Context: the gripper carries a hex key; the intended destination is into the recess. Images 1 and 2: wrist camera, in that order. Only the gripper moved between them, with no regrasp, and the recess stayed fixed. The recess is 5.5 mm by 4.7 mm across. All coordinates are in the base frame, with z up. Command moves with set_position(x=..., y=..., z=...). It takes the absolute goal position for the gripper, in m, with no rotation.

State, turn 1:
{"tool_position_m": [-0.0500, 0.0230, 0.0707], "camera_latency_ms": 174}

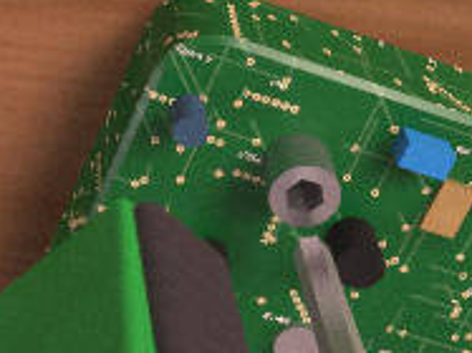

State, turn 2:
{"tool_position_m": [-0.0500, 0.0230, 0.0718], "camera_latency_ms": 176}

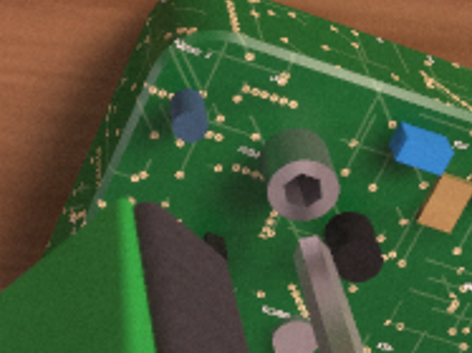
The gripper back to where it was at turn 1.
set_position(x=-0.0500, y=0.0230, z=0.0707)

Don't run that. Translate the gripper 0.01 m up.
set_position(x=-0.0500, y=0.0230, z=0.0818)
